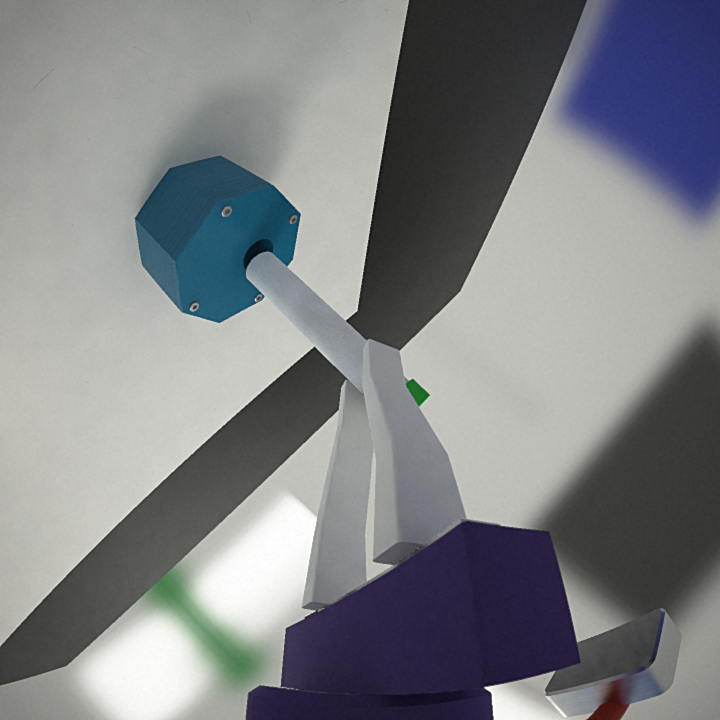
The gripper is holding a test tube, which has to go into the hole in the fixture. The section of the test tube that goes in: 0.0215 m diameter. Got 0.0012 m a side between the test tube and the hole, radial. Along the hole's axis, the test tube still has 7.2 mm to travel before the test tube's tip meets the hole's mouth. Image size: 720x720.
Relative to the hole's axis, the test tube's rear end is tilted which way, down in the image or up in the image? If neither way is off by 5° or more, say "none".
none
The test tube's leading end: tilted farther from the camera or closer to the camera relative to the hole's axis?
Closer
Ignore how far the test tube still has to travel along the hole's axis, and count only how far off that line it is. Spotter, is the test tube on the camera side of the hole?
Yes
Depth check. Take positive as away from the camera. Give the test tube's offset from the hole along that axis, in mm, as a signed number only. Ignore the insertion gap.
-2.3
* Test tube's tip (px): (259, 265)
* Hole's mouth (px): (258, 255)
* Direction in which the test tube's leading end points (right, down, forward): [-0.71, -0.68, 0.20]
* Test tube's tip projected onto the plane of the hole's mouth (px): (252, 259)
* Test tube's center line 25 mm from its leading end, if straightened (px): (285, 287)
